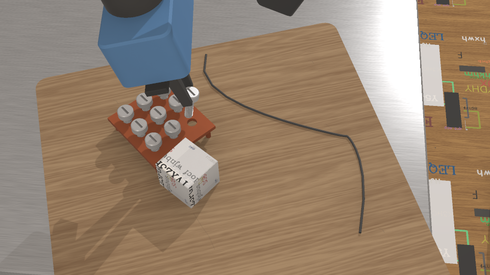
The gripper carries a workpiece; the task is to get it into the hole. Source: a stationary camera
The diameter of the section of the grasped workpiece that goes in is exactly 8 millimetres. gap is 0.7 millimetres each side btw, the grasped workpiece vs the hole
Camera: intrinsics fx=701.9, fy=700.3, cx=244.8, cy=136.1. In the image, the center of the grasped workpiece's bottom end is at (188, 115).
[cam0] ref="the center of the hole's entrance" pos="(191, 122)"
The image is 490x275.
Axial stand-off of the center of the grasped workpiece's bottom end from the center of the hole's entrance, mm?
11.0 mm
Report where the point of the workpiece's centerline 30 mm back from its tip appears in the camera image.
(191, 93)
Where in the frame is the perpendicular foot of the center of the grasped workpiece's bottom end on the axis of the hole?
(191, 115)
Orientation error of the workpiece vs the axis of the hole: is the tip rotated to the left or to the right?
Left
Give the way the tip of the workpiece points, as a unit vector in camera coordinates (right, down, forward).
[-0.14, 0.65, 0.75]
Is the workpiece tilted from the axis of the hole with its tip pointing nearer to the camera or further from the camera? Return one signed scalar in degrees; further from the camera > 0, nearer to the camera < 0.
-4
